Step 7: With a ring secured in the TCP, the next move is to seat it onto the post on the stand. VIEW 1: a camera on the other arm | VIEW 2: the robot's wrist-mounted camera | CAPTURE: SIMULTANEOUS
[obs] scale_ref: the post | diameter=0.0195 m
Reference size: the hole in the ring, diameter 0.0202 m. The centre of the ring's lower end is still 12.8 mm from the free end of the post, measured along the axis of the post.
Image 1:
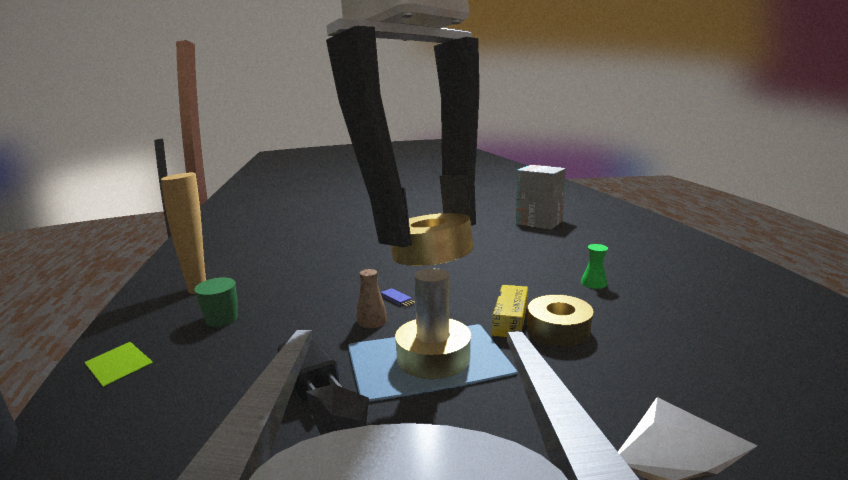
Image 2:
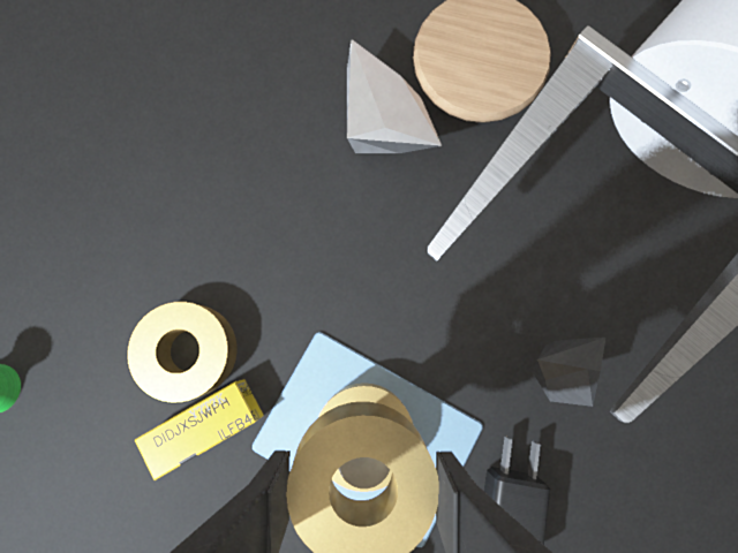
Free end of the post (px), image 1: [431, 274]
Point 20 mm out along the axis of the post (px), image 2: [364, 476]
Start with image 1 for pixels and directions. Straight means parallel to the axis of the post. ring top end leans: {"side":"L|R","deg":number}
{"side":"L","deg":7}
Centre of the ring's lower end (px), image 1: [433, 252]
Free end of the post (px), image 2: [364, 460]
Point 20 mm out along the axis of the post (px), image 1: [431, 240]
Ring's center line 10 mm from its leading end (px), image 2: [362, 482]
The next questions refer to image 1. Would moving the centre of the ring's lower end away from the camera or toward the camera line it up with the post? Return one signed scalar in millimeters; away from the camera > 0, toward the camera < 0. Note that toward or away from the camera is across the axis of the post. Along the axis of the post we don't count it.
-0.5
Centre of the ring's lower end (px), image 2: [361, 469]
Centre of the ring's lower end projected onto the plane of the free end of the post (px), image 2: [361, 459]
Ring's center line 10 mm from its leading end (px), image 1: [430, 235]
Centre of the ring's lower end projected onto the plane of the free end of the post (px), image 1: [433, 274]
